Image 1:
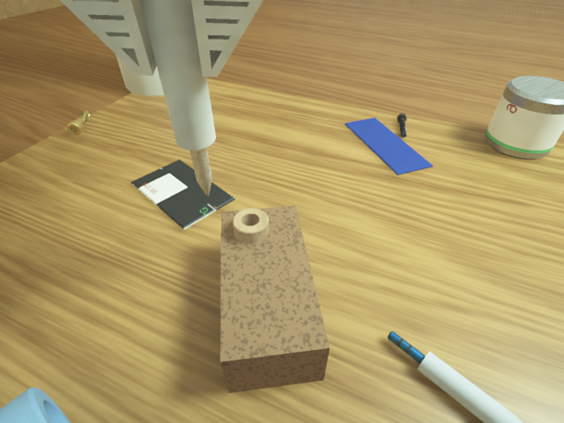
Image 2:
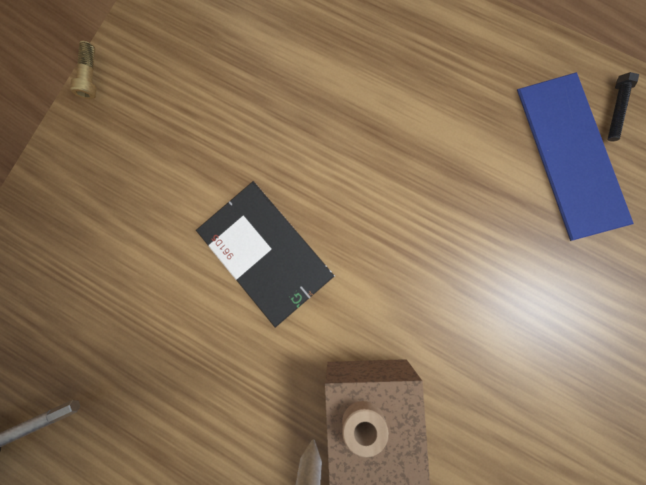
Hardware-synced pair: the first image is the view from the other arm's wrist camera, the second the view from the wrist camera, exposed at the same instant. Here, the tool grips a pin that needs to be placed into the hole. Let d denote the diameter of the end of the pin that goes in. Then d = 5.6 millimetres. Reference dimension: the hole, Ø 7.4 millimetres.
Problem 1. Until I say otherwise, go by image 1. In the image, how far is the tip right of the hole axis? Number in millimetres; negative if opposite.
-15.2

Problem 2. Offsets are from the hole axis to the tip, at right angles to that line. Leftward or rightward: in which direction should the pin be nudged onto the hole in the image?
Rightward

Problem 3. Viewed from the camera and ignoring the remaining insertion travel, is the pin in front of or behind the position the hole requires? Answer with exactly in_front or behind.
behind

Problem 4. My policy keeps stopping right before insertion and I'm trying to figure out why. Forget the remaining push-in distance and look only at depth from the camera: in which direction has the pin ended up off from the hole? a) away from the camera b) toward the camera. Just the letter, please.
a

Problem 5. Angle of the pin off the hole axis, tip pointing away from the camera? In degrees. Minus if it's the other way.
+5

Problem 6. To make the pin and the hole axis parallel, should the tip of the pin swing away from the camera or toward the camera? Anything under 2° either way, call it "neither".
toward

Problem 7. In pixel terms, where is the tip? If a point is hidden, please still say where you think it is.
[207, 195]

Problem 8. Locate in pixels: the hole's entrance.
[250, 219]

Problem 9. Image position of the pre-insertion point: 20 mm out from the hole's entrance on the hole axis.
[247, 179]

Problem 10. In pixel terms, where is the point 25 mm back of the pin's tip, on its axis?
[196, 141]

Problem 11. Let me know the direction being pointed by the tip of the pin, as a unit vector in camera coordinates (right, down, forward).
[-0.01, 0.69, 0.73]

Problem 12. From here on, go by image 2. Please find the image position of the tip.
[313, 440]

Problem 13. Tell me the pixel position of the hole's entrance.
[365, 433]

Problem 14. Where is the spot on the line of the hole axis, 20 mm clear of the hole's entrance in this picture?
[372, 478]

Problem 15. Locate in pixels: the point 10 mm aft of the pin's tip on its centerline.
[310, 467]

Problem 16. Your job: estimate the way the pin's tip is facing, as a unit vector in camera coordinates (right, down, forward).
[0.05, 0.00, 1.00]

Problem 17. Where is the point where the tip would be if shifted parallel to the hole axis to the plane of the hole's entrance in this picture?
[316, 421]

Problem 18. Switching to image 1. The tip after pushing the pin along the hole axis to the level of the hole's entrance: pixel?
[211, 216]

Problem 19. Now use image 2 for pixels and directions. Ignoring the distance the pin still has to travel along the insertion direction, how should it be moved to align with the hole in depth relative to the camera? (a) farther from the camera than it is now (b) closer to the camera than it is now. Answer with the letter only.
a

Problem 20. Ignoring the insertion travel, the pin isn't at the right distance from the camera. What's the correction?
Move it farther from the camera.
